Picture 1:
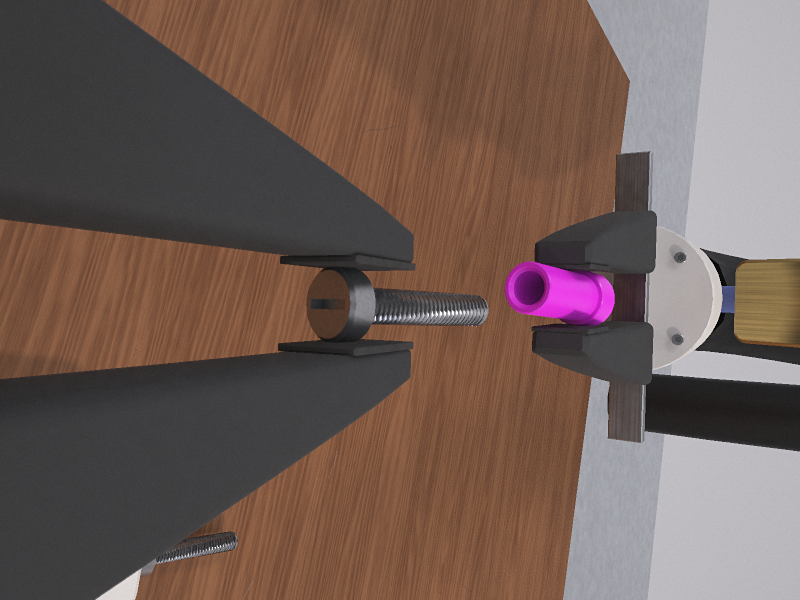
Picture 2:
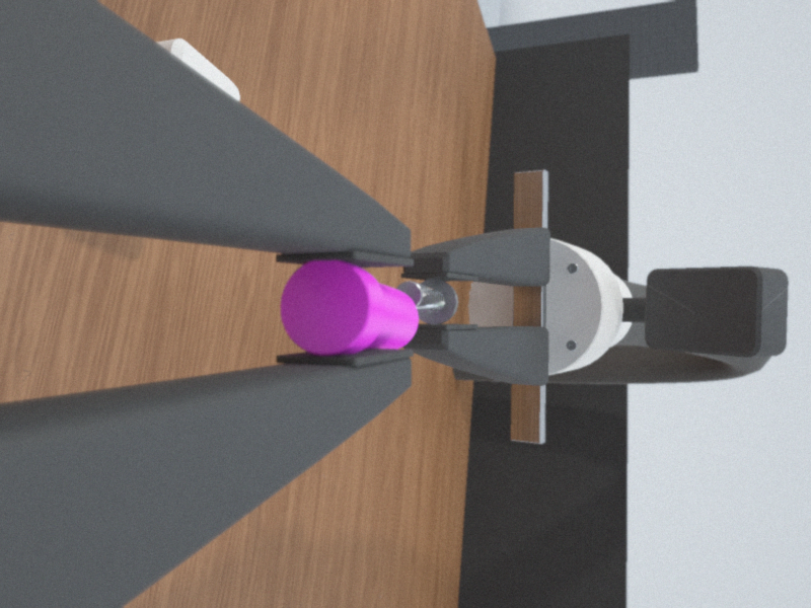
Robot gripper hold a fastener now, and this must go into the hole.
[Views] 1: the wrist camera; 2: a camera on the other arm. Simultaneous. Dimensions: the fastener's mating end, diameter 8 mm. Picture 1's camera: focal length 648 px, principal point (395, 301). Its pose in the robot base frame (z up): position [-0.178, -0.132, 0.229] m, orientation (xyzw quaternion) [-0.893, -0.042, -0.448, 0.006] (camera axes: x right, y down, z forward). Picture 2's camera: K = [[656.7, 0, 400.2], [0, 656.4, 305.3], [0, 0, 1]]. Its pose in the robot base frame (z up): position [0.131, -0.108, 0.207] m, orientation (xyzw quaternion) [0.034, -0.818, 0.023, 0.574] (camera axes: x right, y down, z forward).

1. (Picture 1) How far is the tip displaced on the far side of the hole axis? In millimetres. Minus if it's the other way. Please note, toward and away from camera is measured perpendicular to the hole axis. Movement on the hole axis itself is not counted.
0.4
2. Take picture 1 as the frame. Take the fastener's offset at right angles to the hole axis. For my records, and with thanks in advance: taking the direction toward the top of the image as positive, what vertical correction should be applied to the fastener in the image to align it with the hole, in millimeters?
+8.1 mm
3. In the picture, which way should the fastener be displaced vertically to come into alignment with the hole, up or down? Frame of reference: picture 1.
Up
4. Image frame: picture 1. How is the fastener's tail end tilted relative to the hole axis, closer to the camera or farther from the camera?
Farther
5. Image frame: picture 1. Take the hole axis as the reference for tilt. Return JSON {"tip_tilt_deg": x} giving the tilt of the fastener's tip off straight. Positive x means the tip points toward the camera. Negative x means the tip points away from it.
{"tip_tilt_deg": 3}
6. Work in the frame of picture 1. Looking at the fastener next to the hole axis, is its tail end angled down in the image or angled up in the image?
Down
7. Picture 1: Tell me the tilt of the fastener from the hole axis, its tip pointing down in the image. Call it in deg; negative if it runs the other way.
-3
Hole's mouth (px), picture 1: (526, 287)
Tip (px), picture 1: (476, 310)
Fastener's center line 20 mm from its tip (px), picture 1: (423, 308)
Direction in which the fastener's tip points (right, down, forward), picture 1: [0.70, 0.04, 0.71]
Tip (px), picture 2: (408, 295)
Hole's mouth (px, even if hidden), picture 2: (388, 319)
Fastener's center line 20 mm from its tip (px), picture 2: (421, 298)
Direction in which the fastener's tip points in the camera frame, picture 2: [-0.21, -0.03, -0.98]
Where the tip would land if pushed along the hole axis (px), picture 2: (384, 286)
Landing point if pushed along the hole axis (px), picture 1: (520, 316)
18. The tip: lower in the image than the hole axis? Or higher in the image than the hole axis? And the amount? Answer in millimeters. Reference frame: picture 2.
7.3 mm higher
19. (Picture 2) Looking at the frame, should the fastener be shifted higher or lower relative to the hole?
Lower
